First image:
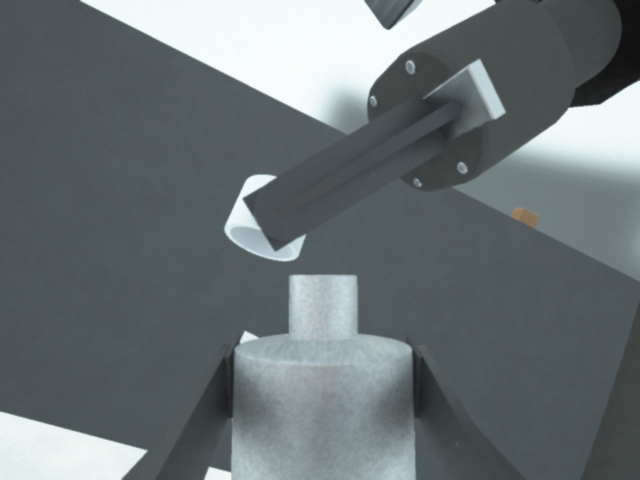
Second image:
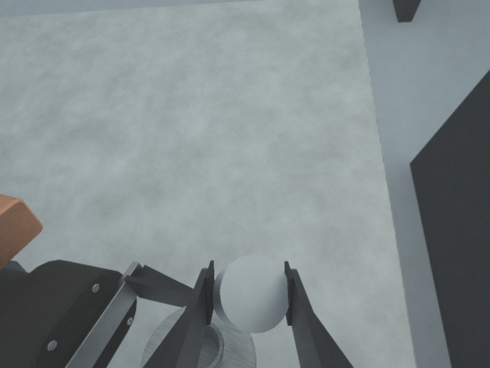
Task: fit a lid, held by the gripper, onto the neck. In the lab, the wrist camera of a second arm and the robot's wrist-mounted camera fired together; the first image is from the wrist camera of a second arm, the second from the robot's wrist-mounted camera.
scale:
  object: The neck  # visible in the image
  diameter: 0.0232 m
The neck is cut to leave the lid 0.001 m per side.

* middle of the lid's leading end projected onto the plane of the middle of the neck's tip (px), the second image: [240, 304]
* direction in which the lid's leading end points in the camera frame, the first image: [-0.28, 0.87, -0.40]
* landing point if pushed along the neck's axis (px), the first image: [260, 276]
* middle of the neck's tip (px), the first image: [323, 275]
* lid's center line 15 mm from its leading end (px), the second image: [251, 292]
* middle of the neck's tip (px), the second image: [198, 345]
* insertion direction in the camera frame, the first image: [0.00, 0.99, -0.11]
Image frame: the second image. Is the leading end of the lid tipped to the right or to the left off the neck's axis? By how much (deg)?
11° left
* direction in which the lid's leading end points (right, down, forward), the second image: [-0.28, 0.39, 0.88]
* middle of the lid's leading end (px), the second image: [242, 293]
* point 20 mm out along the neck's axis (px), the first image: [323, 218]
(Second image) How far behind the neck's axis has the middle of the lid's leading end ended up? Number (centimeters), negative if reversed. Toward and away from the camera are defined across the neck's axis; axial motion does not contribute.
1.9
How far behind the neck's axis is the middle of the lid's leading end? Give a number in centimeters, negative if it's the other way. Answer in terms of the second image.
1.9
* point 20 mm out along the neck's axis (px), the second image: [196, 330]
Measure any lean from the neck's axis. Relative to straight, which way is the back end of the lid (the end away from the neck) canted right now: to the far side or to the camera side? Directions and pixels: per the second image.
Camera side
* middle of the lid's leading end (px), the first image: [261, 243]
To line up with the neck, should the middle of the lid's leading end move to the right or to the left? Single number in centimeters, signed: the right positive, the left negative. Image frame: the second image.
-1.9
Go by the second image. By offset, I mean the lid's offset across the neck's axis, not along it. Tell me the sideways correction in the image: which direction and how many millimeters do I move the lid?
Left, 19 mm
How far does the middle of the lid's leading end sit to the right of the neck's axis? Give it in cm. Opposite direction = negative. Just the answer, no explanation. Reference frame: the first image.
-2.2
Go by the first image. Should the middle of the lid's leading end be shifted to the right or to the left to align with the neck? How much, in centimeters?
2.2 cm right
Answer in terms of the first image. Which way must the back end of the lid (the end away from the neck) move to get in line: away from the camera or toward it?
Toward it
